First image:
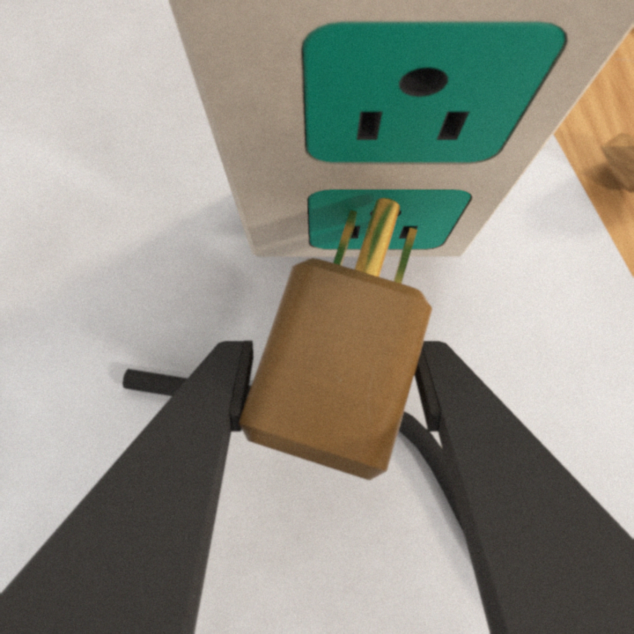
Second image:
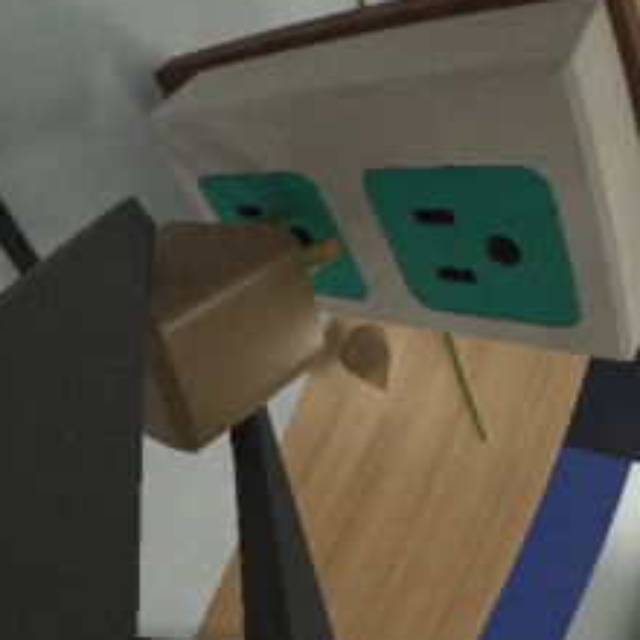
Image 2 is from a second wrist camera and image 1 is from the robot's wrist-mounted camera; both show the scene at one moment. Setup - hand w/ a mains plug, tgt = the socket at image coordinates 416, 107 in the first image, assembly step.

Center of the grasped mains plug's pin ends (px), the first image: (385, 214)
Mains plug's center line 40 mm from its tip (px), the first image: (325, 407)
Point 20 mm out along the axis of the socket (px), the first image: (421, 238)
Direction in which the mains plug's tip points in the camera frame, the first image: [0.30, -0.93, 0.21]
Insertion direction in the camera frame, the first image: [0.00, -0.98, 0.22]
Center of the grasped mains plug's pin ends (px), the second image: (310, 243)
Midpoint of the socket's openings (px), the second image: (471, 248)
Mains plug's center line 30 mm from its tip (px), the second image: (195, 312)
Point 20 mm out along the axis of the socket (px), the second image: (416, 337)
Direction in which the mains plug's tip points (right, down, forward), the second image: [0.76, -0.40, 0.51]
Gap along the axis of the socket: 2 mm
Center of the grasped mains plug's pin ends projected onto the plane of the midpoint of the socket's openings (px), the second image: (315, 236)
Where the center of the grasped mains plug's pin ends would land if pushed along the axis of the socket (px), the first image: (384, 204)

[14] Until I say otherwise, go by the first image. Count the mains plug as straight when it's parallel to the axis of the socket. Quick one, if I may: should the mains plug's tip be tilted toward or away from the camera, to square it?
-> Toward

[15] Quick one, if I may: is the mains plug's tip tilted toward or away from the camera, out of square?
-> Away

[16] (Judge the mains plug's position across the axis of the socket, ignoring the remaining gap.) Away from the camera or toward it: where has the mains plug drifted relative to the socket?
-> Away from it

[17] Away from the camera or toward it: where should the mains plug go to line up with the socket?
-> Toward it

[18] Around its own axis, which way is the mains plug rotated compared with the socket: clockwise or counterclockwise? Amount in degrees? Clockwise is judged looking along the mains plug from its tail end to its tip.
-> 0°

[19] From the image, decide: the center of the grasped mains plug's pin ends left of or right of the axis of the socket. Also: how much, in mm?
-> Left, 6 mm

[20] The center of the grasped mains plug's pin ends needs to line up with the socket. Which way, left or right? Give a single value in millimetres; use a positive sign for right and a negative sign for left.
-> 6

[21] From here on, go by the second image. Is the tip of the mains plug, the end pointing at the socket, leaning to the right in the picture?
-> Yes
